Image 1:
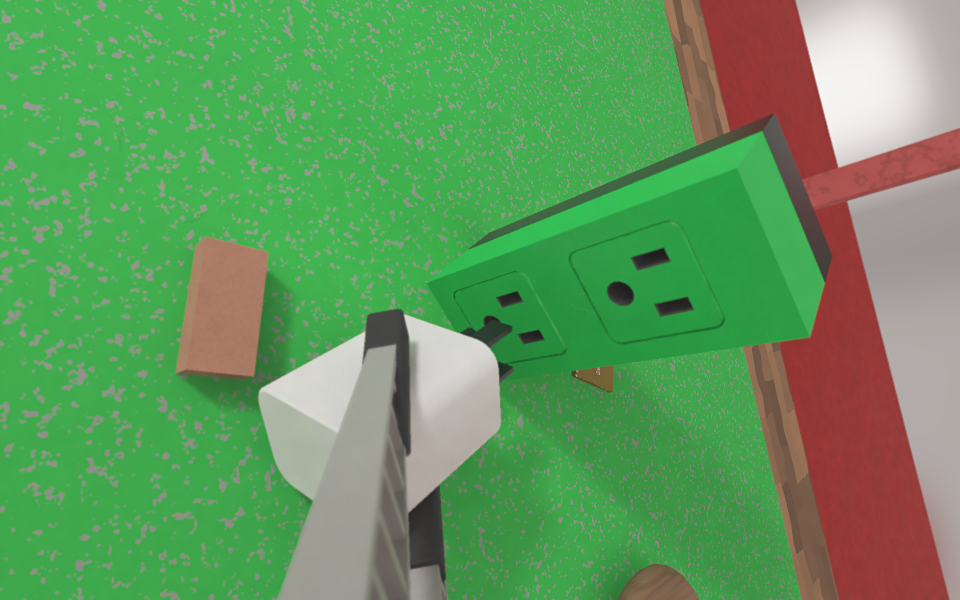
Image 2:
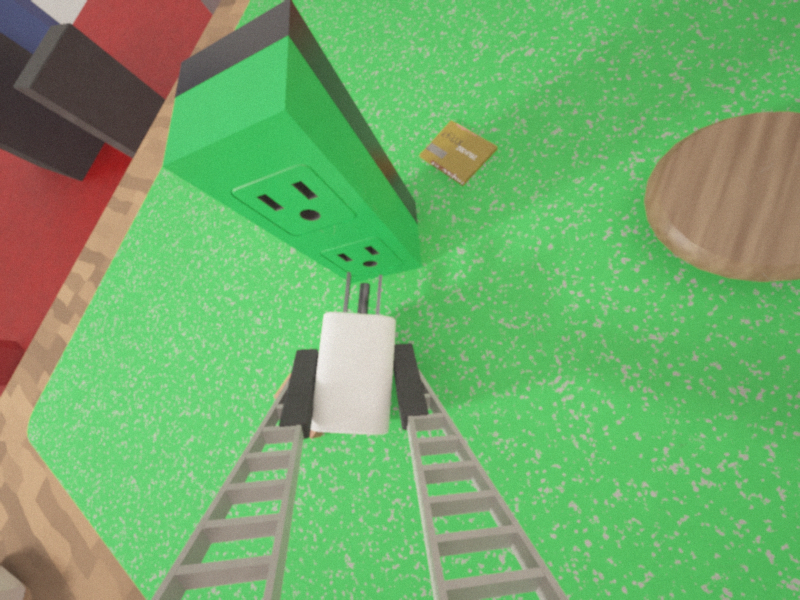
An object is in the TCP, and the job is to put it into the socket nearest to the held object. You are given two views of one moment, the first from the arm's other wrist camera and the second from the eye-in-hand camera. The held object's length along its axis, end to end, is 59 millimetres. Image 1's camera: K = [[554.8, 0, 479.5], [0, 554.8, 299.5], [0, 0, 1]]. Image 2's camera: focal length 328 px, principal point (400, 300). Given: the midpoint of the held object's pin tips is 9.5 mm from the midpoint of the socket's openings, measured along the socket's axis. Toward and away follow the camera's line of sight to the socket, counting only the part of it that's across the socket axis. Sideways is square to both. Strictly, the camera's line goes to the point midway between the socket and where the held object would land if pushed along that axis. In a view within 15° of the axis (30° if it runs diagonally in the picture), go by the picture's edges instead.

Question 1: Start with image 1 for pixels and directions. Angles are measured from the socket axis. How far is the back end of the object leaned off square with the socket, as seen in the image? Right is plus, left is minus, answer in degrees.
-8°

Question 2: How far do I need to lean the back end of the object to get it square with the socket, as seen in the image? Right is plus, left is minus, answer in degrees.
8°

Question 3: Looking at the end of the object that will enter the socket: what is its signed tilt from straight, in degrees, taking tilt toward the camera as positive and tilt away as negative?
-3°

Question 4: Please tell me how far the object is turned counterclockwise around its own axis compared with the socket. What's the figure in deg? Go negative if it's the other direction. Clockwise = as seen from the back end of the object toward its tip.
-27

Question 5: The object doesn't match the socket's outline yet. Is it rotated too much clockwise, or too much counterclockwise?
It's rotated too much clockwise.

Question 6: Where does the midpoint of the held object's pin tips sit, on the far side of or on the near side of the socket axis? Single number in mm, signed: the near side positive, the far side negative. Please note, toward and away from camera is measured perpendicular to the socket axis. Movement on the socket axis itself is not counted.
0

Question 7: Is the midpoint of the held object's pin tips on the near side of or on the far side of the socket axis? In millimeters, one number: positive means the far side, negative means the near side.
0
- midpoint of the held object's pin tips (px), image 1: (489, 340)
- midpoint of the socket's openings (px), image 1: (507, 321)
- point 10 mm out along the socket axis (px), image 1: (488, 340)
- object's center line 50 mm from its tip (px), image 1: (348, 439)
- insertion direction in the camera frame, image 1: [0.55, -0.50, 0.67]
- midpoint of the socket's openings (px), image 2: (363, 258)
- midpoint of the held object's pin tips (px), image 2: (365, 279)
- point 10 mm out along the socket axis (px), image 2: (364, 280)
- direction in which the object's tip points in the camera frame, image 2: [0.06, -0.96, 0.26]
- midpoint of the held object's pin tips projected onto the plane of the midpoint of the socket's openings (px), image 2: (364, 259)
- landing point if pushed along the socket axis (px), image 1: (507, 321)

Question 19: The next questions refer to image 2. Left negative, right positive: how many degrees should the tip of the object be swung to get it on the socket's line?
-7°

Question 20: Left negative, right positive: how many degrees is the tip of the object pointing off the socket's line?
7°
